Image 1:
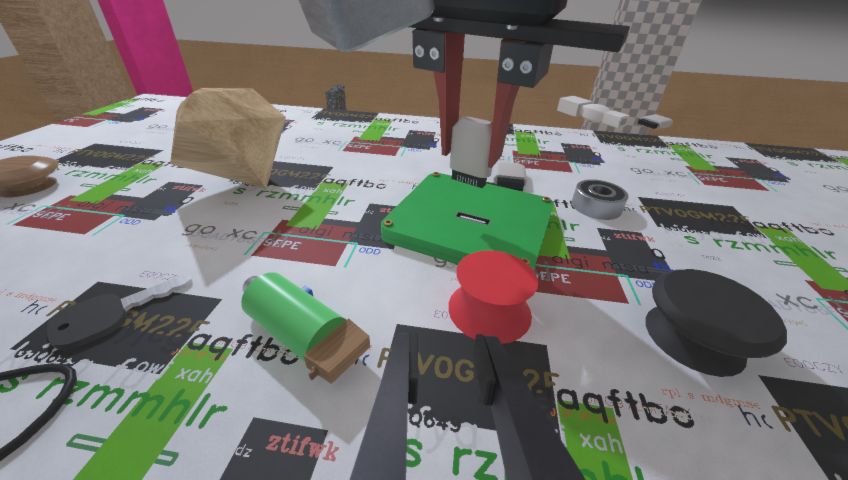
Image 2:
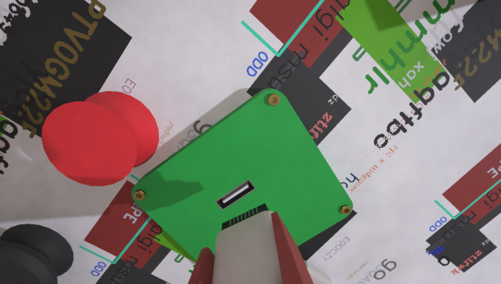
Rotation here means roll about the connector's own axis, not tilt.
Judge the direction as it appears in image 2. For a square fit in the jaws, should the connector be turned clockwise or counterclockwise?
counterclockwise
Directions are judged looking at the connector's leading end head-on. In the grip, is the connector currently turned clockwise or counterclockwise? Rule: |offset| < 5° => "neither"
neither
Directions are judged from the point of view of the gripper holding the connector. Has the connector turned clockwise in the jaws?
yes
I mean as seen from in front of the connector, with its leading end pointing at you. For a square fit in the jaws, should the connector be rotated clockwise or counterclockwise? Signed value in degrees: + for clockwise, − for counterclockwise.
3
